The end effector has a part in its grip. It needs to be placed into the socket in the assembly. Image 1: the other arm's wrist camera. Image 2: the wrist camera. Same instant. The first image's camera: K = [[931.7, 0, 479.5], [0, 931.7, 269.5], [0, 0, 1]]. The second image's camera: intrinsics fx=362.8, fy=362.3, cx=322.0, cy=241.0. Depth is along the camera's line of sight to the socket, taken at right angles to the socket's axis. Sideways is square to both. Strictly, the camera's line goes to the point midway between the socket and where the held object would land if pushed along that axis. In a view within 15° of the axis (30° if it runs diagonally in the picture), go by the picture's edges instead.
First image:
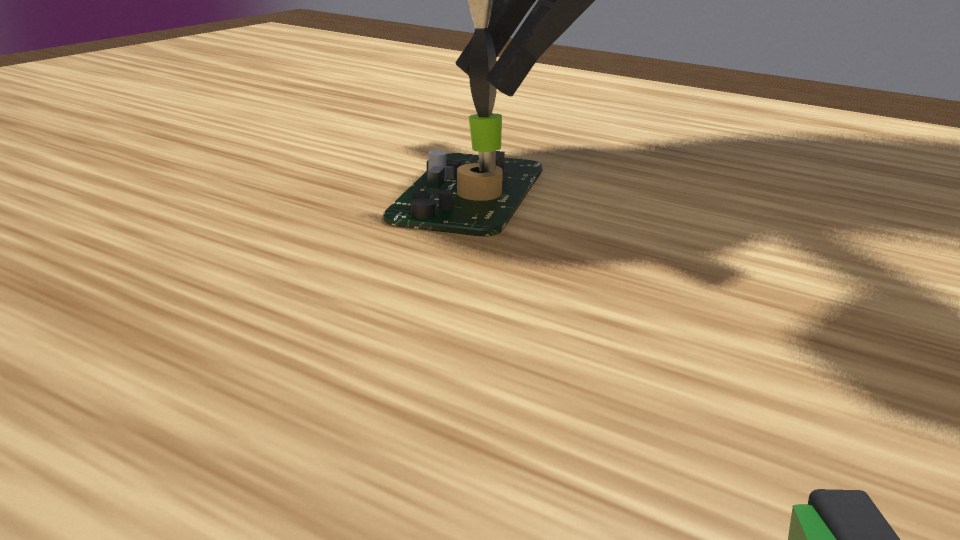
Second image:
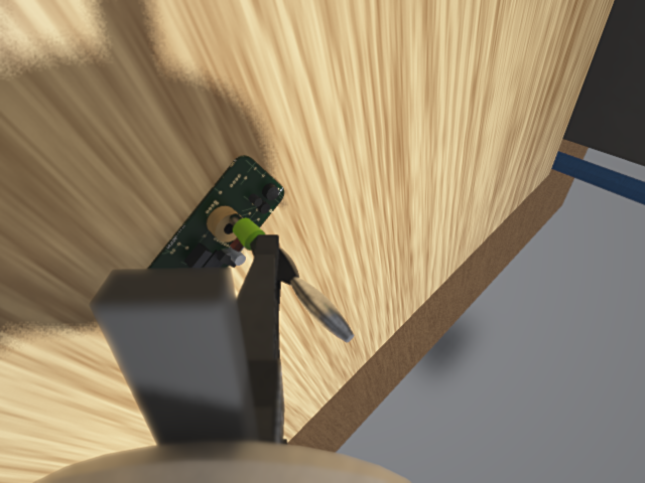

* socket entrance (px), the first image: (479, 169)
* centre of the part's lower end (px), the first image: (487, 170)
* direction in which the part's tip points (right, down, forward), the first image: [0.04, 0.94, 0.33]
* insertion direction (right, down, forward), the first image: [-0.02, 0.91, 0.41]
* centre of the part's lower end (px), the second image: (233, 218)
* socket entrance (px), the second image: (230, 228)
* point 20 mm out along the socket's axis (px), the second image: (255, 252)
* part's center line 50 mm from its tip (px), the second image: (308, 295)
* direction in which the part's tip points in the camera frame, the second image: [-0.65, -0.58, 0.49]
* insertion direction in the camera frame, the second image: [-0.65, -0.51, 0.57]
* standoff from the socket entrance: 0.0018 m
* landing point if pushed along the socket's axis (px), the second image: (231, 216)
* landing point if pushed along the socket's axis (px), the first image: (487, 175)

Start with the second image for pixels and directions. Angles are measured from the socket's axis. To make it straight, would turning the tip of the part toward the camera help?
No

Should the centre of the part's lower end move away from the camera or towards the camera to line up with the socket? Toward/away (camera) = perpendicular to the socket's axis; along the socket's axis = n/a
away

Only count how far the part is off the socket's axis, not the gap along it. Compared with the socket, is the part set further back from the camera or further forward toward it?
Further forward

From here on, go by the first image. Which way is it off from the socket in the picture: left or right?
Right

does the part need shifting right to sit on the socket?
no
